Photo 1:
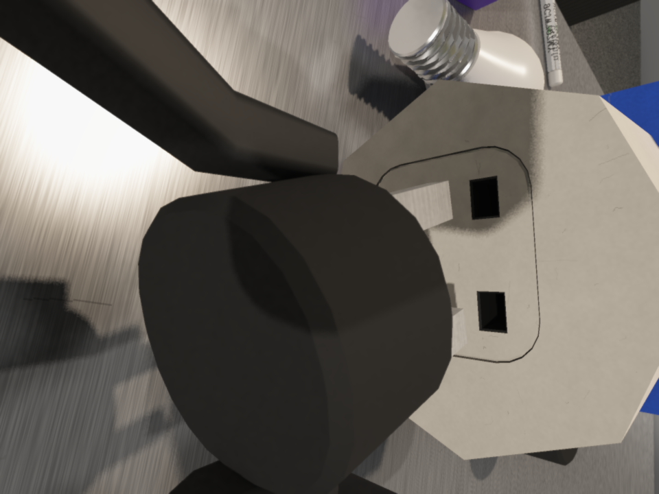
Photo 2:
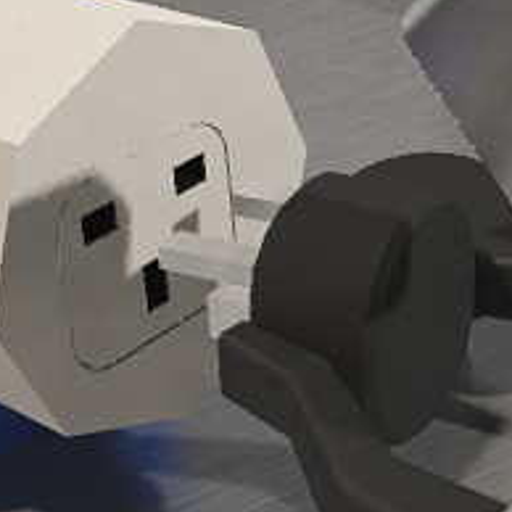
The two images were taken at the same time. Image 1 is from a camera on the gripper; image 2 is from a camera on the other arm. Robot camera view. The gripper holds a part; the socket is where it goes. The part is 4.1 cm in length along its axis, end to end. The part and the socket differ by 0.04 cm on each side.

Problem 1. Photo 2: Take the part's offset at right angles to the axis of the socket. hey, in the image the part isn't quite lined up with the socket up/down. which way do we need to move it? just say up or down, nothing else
up

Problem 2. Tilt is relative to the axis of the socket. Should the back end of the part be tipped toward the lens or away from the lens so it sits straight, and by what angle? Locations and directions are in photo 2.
Toward the lens, 8°

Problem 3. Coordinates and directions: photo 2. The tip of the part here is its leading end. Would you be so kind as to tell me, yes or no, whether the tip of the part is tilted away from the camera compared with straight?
No

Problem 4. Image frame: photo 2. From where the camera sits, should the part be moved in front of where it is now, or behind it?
in front

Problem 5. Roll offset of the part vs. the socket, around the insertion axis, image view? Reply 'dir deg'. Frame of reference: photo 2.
cw 2

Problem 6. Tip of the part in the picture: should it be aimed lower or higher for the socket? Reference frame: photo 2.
higher

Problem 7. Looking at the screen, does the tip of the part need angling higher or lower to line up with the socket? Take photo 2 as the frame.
Higher
